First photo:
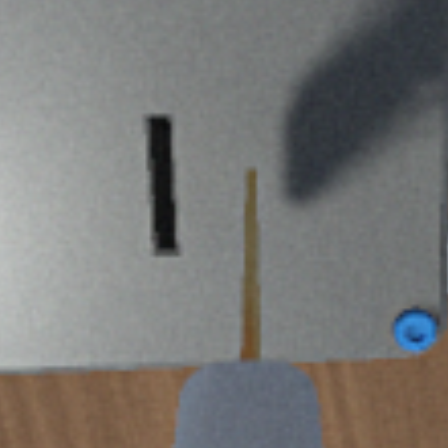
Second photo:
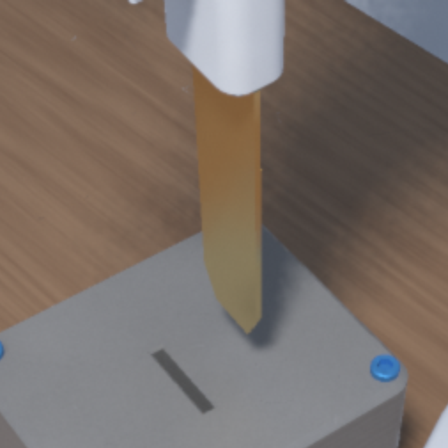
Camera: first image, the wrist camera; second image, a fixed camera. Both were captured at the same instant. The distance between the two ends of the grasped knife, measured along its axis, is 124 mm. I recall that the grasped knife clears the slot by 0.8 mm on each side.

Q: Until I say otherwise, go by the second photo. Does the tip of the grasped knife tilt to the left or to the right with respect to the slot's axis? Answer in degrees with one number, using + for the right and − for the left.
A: 0
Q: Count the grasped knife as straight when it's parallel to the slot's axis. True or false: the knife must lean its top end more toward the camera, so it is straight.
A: False
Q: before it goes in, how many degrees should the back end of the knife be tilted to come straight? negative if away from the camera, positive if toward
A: -3°
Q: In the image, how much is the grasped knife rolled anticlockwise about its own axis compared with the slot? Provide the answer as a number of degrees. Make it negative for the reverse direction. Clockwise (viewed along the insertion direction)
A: 0
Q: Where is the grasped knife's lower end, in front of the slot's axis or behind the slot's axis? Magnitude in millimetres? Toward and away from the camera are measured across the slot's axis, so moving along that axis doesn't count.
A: Behind, 5.6 mm
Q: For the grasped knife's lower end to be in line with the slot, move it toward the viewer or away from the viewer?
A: Toward
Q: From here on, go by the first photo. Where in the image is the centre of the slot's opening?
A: (163, 185)
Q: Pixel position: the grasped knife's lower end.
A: (253, 215)
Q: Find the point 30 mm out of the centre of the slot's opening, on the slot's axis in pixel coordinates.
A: (153, 253)
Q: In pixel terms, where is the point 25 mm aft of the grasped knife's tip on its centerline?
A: (252, 288)
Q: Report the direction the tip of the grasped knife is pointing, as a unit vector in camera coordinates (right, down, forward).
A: [-0.02, -0.33, 0.94]
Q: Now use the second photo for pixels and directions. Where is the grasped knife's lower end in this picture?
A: (233, 316)
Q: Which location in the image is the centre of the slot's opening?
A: (182, 378)
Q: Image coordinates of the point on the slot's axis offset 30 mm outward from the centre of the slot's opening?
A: (173, 276)
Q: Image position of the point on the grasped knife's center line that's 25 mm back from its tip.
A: (230, 229)
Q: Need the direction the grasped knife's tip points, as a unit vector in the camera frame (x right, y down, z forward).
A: [0.00, 0.49, 0.87]
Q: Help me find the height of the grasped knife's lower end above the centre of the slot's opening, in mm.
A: 12.1 mm
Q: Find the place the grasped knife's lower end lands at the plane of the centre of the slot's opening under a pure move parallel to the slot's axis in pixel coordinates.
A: (234, 355)
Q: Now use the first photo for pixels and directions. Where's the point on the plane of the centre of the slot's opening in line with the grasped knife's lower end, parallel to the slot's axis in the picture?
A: (251, 190)
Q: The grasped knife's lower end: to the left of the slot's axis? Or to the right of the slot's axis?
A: Right
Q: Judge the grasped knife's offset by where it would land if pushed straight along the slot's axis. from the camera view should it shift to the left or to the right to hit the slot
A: to the left
